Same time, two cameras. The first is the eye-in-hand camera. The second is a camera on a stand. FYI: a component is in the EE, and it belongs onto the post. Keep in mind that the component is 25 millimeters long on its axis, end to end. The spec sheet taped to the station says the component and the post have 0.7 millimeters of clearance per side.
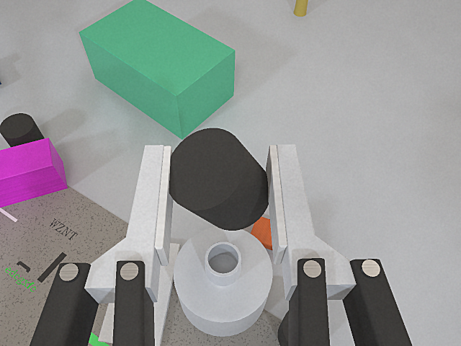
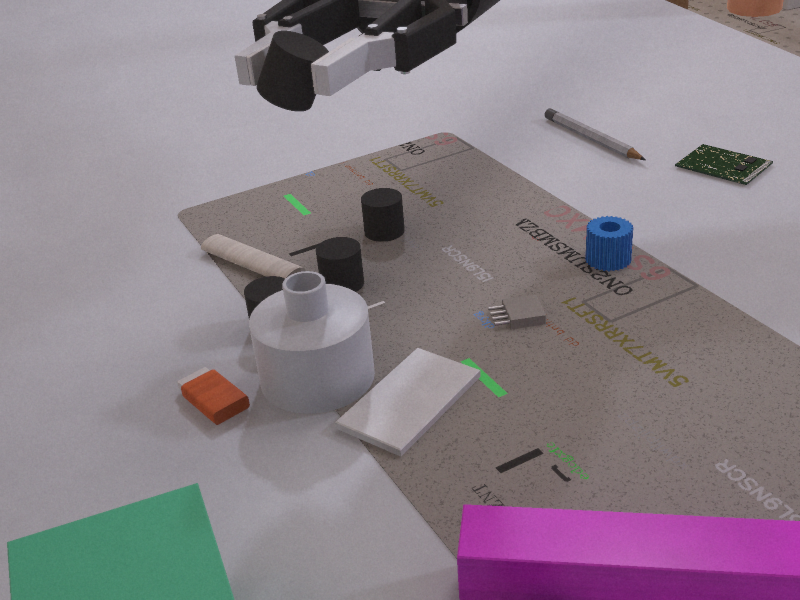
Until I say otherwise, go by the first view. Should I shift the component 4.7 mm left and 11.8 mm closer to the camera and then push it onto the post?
Not yet. That move goes the wrong way. Swing the component's tail end 24 degrees right and 11 degrees farther from the camera, pivoting on its lower end. Shift the component 4.7 mm left and 11.8 mm farther from the camera. Then push it straight on.
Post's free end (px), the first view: [223, 258]
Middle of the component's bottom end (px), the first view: [235, 194]
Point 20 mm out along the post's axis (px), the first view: [223, 244]
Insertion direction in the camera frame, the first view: [-0.02, 0.55, 0.83]
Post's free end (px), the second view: [303, 282]
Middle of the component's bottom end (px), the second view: [284, 95]
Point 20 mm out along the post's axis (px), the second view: [298, 246]
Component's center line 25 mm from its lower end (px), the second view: [301, 46]
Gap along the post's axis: 91.4 mm
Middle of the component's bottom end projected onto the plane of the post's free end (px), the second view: [309, 268]
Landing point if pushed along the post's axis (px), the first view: [231, 279]

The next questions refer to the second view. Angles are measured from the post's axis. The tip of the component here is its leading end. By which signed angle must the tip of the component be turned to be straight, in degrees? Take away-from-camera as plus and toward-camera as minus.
-7°

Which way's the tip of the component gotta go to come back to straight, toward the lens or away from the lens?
Toward
